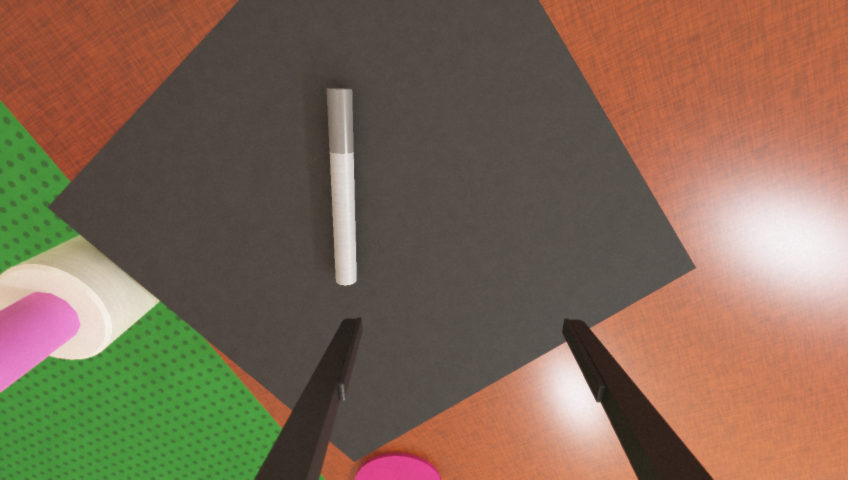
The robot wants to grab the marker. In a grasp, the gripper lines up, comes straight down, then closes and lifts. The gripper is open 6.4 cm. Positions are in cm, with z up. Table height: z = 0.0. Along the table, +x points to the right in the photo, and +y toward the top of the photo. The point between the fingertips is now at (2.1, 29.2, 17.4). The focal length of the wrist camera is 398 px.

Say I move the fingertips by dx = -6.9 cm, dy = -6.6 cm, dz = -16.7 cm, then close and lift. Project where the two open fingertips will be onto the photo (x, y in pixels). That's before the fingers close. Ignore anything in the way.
(312, 267) and (395, 267)

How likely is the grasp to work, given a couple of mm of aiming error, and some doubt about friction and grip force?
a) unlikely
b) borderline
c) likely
c
